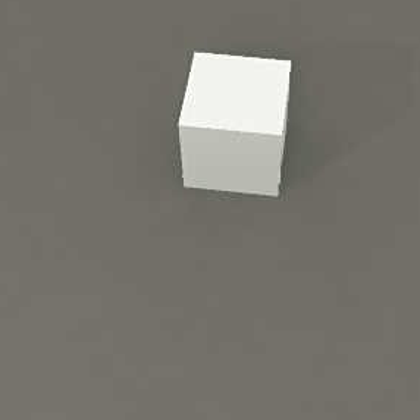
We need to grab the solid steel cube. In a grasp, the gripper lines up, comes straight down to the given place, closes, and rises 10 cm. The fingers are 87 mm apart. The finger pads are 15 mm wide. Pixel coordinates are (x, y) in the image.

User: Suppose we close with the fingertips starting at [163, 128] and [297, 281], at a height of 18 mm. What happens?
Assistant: A finger catches its edge, and pushes it aside.
